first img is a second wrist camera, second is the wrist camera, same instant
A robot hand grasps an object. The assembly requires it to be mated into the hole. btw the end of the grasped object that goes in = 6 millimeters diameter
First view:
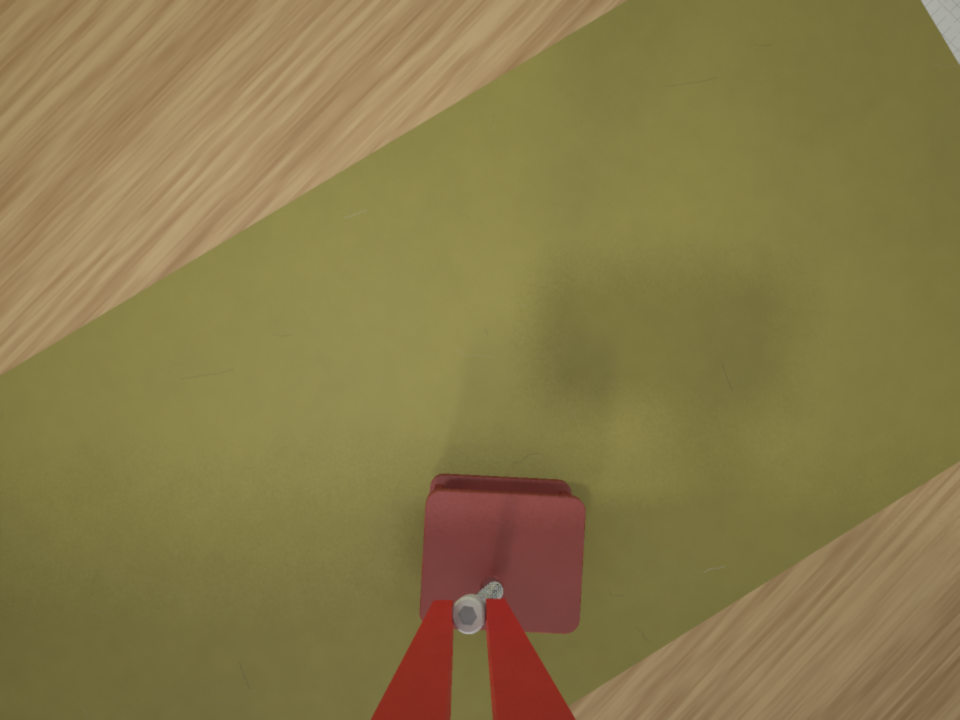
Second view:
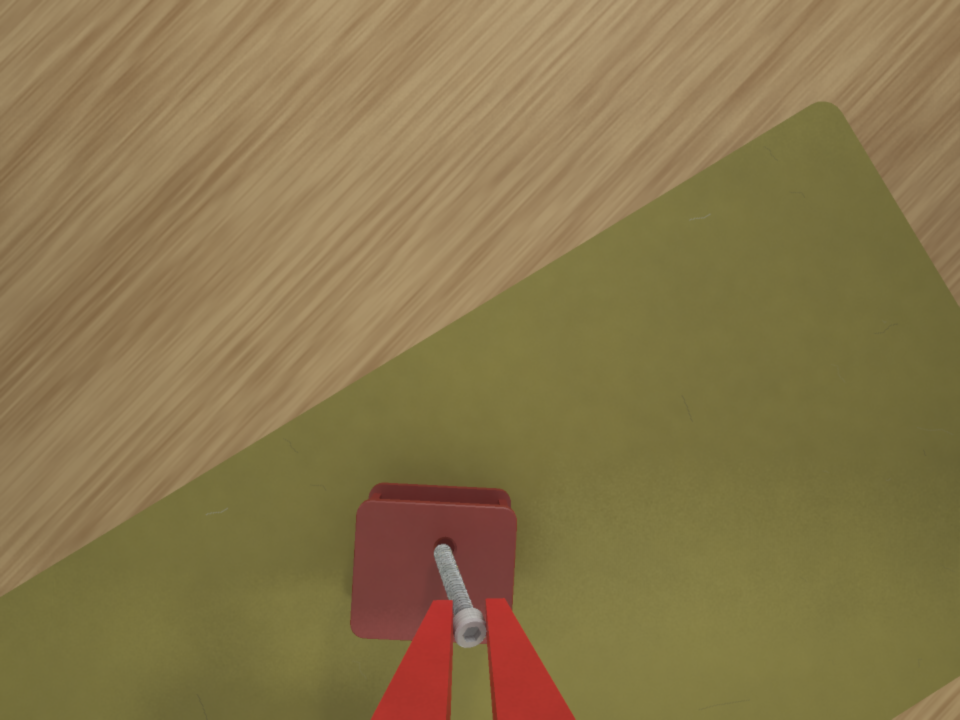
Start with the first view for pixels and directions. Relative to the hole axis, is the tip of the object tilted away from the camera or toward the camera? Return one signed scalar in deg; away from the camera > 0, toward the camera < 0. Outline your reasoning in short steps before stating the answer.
Tip at [494, 590]
30 mm back along its center line: [474, 609]
If it were straight, that would be at [501, 637]
The difference has a component of 28.7 px toward the camera
At about 3.54 px/mm, that's 28.7 / 3.54 = 8.1 mm
Its tail end leans asin(8.1 / 30) = 16° that way, so its tip points away from the camera
=> +16
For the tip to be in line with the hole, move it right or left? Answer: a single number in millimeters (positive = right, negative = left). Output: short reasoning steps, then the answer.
Tip at [494, 590], hole at [491, 587]
Gap along the axis ≈ 2.8 mm
Pushed straight in, it lands at [494, 587]
Its miss has a component of 2.8 px right
Scale that way ≈ 2.91 px/mm
Offset = 2.8 / 2.91 = 1.0 mm
=> -1.0
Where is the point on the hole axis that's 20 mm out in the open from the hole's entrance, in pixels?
[495, 615]
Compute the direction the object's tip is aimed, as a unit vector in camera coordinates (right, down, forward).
[0.23, 0.24, 0.94]
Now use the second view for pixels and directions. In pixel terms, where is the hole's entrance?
[445, 548]
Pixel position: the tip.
[442, 551]
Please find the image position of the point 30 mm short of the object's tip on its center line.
[464, 613]
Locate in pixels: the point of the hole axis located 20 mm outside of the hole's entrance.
[442, 572]
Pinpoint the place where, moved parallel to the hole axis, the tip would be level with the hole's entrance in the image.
[442, 548]
